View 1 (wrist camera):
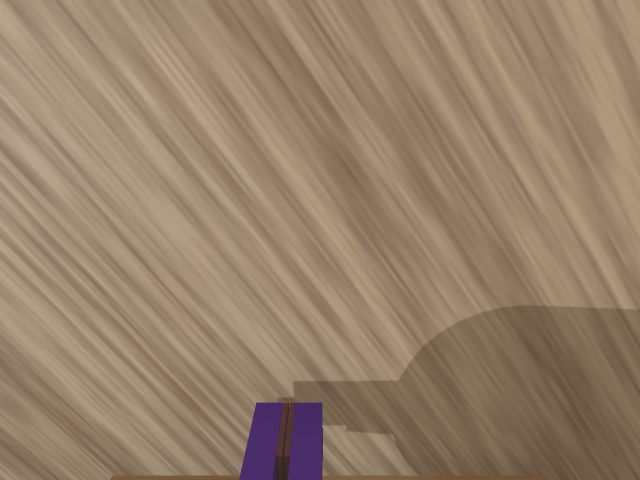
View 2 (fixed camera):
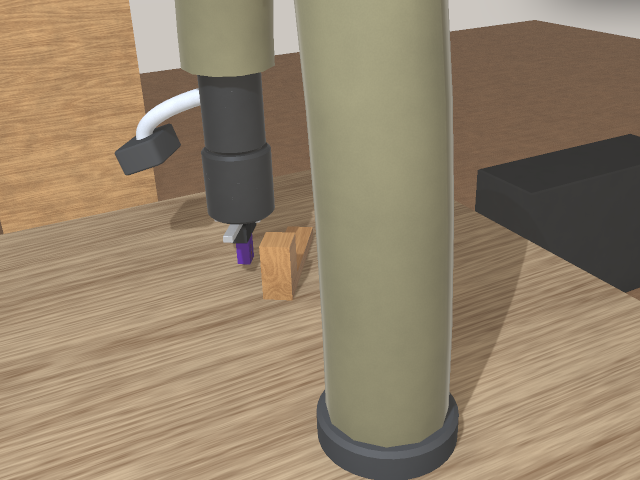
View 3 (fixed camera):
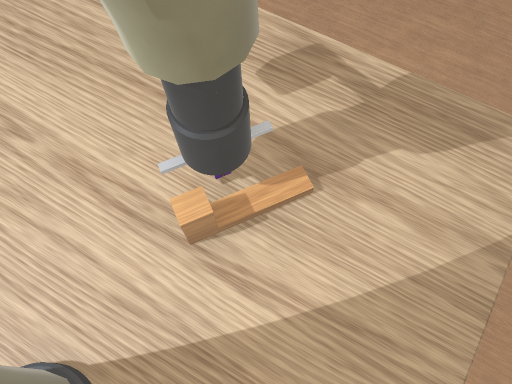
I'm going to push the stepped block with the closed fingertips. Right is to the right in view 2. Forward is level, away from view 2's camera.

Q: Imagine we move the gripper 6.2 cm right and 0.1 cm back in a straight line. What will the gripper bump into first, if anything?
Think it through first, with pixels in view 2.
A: Path of the gripper's tip: (246, 260) to (313, 258)
Height above the table: 0.9 cm to 0.9 cm
After 2.2 cm, a finger hits the stepped block at (275, 260).
Answer: The stepped block
